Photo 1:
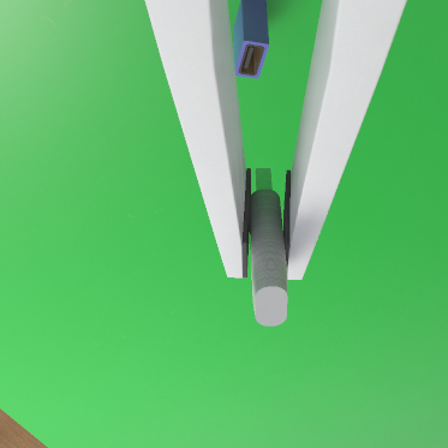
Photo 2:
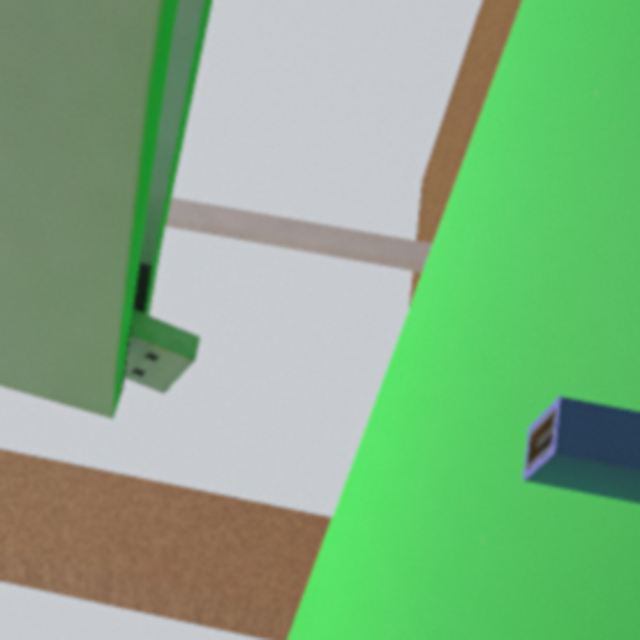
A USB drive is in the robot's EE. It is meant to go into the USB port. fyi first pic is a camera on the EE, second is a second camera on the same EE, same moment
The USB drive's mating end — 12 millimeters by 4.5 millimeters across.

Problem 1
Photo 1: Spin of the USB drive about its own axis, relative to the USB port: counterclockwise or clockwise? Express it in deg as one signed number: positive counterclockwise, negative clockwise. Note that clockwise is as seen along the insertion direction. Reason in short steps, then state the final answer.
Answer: Across its tip, its midline runs from (255, 184) to (270, 184)
Matched to the USB port, that would run from (255, 183) to (270, 186)
So it's rolled about 13° counterclockwise
Final answer: 13

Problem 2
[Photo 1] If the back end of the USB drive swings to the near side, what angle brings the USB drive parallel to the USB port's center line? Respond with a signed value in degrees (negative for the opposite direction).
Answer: -20

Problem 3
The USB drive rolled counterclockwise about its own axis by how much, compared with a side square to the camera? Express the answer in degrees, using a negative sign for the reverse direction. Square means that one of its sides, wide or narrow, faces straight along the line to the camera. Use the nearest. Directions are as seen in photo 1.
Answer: -3
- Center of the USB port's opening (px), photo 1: (251, 60)
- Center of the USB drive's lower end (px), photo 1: (262, 184)
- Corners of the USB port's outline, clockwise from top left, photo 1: (248, 45), (262, 47), (254, 74), (240, 72)
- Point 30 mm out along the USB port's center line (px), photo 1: (254, 129)
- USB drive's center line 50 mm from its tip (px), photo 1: (271, 306)
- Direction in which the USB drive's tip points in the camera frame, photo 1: [-0.06, -0.64, 0.77]
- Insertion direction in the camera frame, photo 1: [-0.05, -0.86, 0.50]
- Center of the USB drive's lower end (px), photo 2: (182, 366)
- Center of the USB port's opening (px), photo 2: (540, 439)
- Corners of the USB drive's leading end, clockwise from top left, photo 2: (201, 335), (196, 360), (164, 395), (170, 370)
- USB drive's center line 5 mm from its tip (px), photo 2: (152, 353)
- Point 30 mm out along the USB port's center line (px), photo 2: (338, 400)
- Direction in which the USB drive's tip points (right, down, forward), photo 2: [0.92, 0.37, 0.16]
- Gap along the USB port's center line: 53.8 mm
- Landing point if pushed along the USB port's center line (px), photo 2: (548, 437)
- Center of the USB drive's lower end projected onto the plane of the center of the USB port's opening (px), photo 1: (255, 52)

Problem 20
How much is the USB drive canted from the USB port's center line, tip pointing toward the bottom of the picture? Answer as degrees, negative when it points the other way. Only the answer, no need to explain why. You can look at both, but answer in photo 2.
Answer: 11

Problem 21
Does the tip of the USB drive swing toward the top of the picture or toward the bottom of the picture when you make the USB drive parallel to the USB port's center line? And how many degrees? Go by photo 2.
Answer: Up, 11°
